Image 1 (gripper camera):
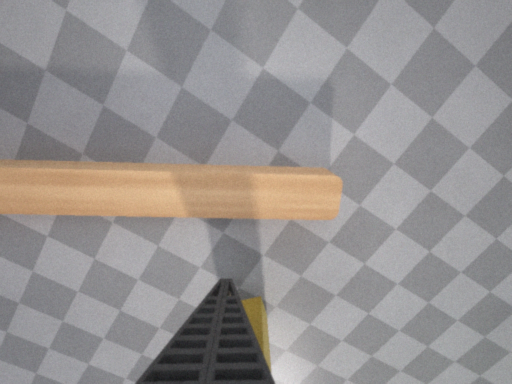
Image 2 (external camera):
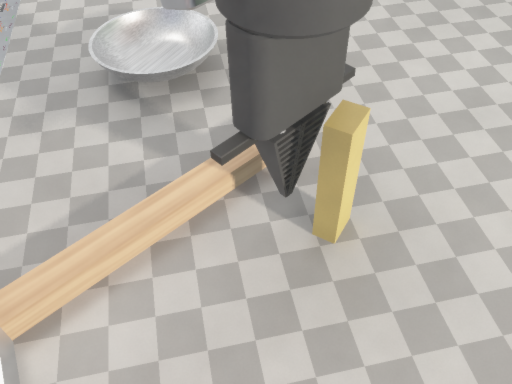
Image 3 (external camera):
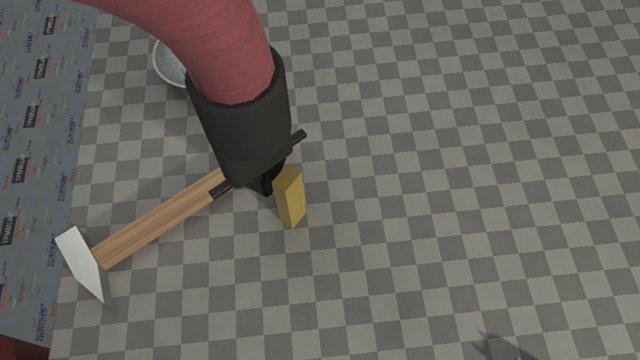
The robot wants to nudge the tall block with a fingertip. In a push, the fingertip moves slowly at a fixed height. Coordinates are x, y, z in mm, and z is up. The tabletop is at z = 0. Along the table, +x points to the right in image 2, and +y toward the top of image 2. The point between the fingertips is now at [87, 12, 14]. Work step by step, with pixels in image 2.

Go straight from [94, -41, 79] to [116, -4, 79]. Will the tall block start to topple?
Center of mass: [338, 177]
Path: [308, 184] to [345, 130]
The push is 79 mm up, and the edge of the base is 12 mm past the center of mass.
Tipping takes table friction over about 0.2, and most tables have more.
Answer: Yes
